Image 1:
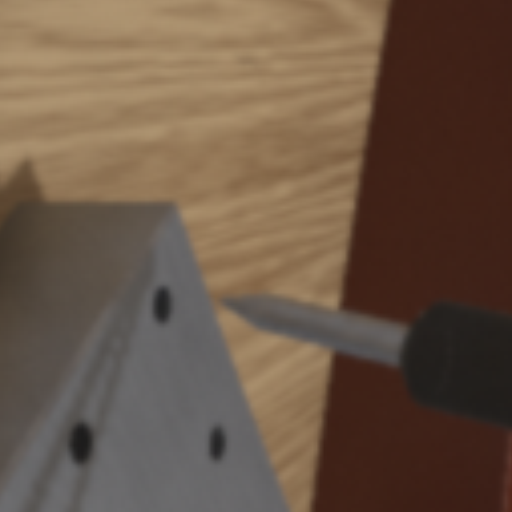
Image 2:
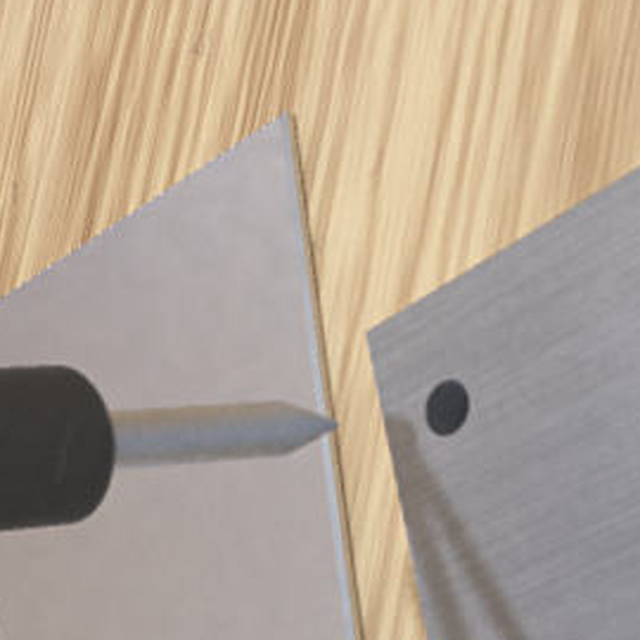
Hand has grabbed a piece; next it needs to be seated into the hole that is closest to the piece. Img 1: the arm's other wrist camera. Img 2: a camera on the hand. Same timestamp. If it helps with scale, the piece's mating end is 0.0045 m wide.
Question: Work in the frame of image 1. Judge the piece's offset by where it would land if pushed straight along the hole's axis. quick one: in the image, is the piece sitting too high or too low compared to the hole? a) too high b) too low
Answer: a

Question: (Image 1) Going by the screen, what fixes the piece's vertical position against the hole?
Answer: Bring it lower

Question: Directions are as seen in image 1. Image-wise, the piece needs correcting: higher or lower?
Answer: Lower

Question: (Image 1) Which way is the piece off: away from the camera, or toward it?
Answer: toward

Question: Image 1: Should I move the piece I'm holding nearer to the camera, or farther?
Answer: I should move it farther.

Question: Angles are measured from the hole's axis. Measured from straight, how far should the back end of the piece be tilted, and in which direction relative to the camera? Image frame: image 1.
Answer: 13°, away from the camera

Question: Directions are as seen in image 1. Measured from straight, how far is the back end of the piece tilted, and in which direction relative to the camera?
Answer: 13°, toward the camera

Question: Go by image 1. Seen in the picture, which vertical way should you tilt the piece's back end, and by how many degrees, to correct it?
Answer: Up, 10°
